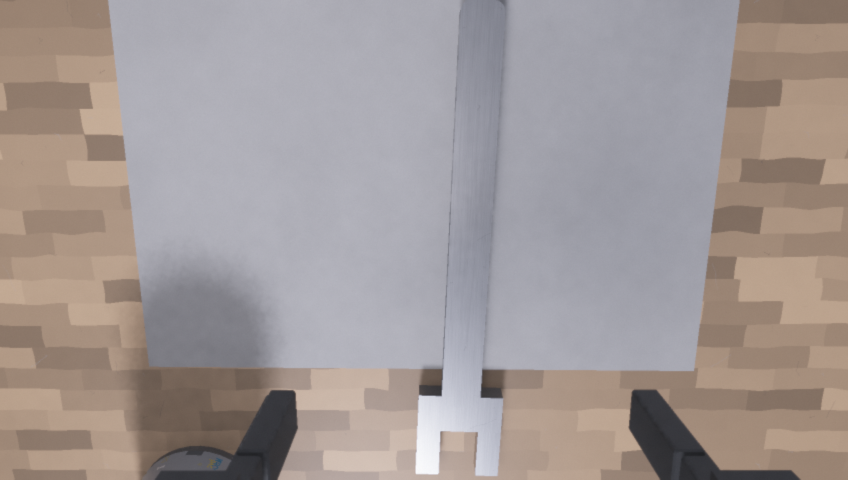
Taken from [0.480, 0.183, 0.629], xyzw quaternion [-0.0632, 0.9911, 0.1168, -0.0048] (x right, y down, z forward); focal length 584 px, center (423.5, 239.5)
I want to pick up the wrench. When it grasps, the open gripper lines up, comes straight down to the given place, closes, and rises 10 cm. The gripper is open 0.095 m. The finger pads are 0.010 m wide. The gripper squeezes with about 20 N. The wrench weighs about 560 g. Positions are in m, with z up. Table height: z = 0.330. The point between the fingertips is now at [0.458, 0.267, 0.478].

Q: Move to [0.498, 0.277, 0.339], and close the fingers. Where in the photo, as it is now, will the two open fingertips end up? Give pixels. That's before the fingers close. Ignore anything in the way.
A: [278, 280] and [460, 280]

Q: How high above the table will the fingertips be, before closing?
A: 0.009 m

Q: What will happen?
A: A finger hits the wrench on the way in.
